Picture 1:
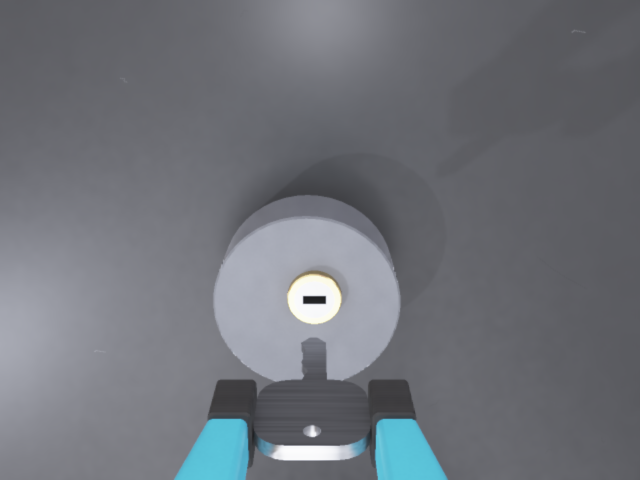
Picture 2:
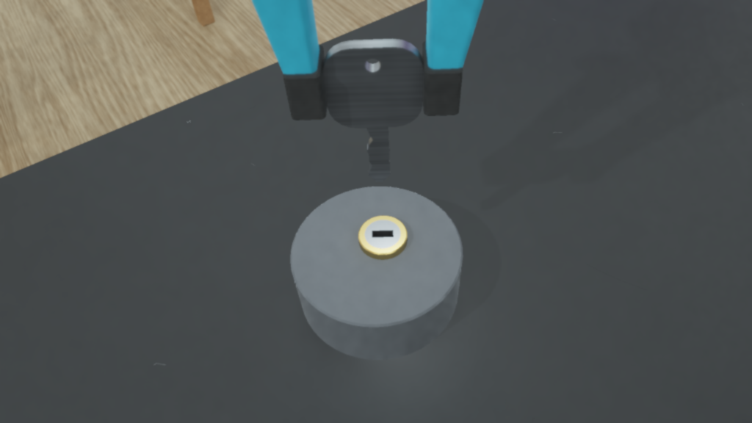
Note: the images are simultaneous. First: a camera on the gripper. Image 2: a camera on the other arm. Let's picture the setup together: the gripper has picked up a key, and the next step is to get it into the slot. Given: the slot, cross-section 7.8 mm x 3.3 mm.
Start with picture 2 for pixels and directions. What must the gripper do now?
It's lined up and straight, so guide it straight in.

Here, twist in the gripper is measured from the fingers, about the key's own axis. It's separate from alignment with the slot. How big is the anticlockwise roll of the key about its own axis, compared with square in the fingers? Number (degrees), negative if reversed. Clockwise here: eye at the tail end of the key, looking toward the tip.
0
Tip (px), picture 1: (313, 341)
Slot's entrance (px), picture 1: (314, 300)
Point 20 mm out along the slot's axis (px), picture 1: (313, 328)
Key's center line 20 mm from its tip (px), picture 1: (312, 379)
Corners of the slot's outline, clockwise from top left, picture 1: (302, 295), (326, 295), (326, 304), (302, 304)
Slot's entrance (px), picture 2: (382, 233)
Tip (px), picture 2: (379, 178)
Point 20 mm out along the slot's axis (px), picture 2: (380, 197)
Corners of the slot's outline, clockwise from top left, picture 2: (372, 230), (393, 230), (393, 237), (371, 237)
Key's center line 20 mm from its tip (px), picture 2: (376, 131)
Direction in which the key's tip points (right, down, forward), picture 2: [0.04, 0.64, 0.76]
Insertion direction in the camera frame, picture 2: [0.05, 0.64, 0.76]
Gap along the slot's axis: 29 mm
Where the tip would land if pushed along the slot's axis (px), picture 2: (382, 233)
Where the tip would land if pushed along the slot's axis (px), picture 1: (314, 299)

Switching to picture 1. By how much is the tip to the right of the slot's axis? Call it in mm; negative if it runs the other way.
0
